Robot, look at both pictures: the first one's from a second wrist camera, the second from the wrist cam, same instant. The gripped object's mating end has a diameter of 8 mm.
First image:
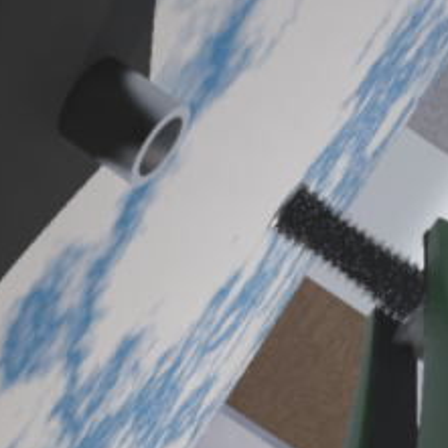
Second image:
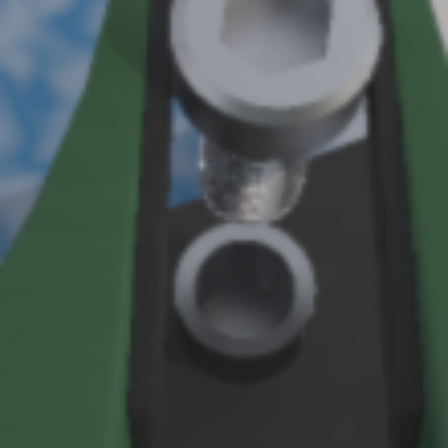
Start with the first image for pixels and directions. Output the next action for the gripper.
Shift the gripped object 3 mm toward the bottom of the picture and 3 mm to the near side. Then push it straight in.
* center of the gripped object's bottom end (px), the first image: [285, 204]
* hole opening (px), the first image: [160, 146]
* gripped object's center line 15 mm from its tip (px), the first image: [382, 274]
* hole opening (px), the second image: [244, 288]
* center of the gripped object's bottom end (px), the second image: [250, 177]
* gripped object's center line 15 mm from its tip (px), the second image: [262, 103]
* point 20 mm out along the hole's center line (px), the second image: [249, 217]
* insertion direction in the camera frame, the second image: [-0.02, 0.41, 0.91]
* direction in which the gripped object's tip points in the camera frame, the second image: [-0.05, 0.41, 0.91]
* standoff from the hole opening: 17 mm
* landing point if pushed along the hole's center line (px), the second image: [246, 240]
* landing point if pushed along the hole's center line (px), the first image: [179, 133]
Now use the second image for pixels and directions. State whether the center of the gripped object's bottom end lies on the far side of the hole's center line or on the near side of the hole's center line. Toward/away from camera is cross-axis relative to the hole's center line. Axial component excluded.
far side
